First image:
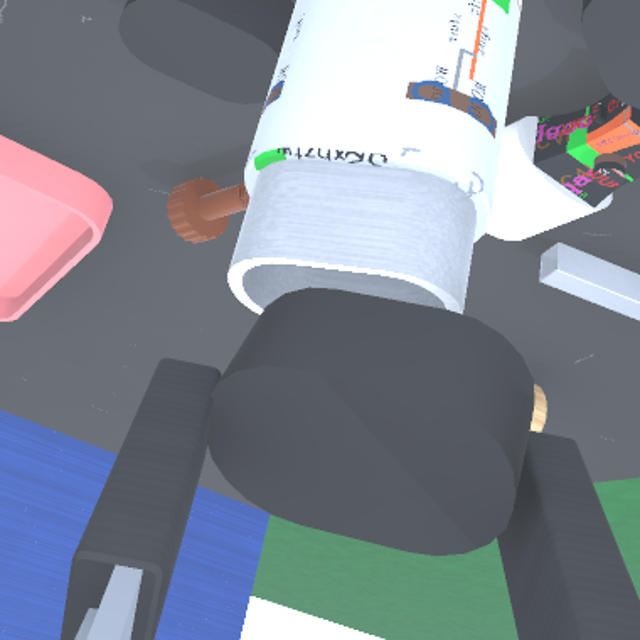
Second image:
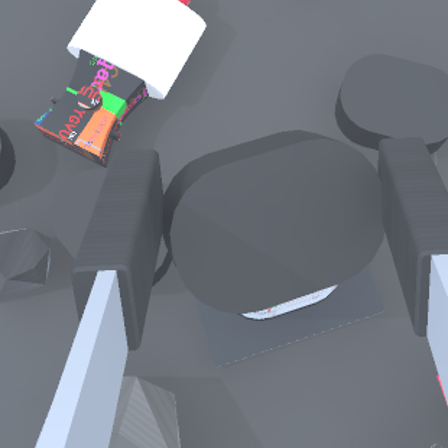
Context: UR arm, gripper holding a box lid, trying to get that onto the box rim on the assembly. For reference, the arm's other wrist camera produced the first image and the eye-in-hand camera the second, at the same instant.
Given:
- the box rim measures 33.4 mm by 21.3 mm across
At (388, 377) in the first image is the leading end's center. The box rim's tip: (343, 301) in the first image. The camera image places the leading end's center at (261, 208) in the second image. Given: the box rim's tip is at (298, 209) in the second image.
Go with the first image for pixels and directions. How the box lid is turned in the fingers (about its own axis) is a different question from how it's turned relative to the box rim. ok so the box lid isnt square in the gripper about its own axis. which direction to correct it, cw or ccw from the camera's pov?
cw
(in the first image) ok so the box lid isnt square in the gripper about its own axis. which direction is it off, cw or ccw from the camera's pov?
ccw
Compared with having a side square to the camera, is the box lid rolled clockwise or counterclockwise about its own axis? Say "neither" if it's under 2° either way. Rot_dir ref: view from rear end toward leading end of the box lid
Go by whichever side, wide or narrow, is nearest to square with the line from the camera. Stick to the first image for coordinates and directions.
Counterclockwise
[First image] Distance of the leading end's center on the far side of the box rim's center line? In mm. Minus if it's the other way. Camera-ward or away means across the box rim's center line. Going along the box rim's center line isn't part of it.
-1.1
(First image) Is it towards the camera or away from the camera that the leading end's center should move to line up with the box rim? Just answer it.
Away
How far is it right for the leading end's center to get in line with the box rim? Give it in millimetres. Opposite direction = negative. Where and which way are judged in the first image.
-8.2
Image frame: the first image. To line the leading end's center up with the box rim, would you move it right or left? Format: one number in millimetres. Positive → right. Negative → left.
-8.2
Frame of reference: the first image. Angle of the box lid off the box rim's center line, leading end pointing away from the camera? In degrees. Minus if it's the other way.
25.1
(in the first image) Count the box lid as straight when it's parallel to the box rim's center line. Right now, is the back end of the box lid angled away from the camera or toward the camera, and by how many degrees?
Toward the camera, 25.1 degrees
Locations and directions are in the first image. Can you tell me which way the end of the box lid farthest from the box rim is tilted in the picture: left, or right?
Left
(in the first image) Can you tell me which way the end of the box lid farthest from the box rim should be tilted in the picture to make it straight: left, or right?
Right
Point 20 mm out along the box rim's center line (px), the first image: (313, 437)
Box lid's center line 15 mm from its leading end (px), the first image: (356, 457)
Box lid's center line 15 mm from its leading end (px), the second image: (280, 225)
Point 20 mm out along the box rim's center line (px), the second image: (306, 185)
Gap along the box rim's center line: 10.1 mm
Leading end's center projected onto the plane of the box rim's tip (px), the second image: (260, 219)
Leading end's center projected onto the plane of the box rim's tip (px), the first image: (401, 310)
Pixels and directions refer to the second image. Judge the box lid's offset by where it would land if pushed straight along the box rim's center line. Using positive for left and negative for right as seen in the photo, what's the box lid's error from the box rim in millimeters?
+8.0 mm
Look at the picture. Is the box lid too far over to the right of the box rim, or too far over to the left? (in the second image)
left
